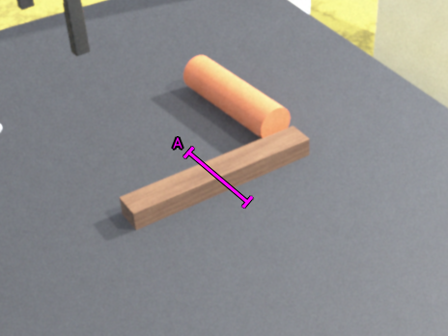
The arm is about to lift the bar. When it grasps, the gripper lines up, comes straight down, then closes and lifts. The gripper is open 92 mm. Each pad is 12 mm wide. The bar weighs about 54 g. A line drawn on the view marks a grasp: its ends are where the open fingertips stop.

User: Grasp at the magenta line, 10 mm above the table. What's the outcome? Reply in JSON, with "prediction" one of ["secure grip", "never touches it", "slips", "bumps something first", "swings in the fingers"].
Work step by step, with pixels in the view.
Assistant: Open fingertips: [188, 152] and [247, 202]
Way in: clear.
The fingers overlap it by 9 mm from their tips.
Width at the pads: 26 mm
Once gripped, the pads press on it head-on.
Weight: about 54 g
Center of mass: [218, 175], 3 mm horizontally from the middle of where it's gripped
The pads can hold that.
Answer: {"prediction": "secure grip"}
